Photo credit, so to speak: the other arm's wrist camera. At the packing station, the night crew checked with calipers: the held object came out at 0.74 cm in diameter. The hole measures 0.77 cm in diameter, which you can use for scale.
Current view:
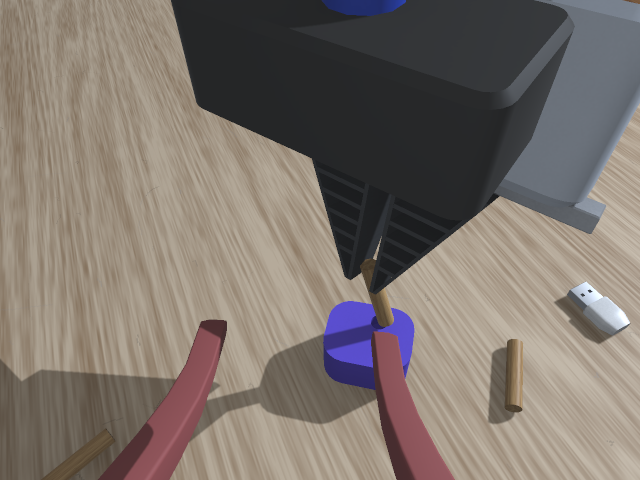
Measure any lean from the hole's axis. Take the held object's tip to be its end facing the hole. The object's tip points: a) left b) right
b

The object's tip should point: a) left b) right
a

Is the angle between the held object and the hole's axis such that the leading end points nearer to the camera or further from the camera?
Nearer

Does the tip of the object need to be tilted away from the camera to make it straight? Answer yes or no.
yes

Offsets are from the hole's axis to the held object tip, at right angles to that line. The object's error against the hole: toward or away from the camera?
Toward

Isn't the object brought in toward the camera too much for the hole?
Yes

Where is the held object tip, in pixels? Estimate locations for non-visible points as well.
[386, 320]

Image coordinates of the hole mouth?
[379, 322]

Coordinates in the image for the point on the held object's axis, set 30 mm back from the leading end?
[370, 272]

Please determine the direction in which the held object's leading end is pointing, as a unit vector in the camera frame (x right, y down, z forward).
[0.29, 0.77, 0.56]

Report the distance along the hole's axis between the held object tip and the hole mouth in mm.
4 mm

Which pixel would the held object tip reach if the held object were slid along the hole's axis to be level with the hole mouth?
[385, 325]

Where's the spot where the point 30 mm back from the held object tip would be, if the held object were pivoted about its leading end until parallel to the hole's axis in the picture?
[392, 281]
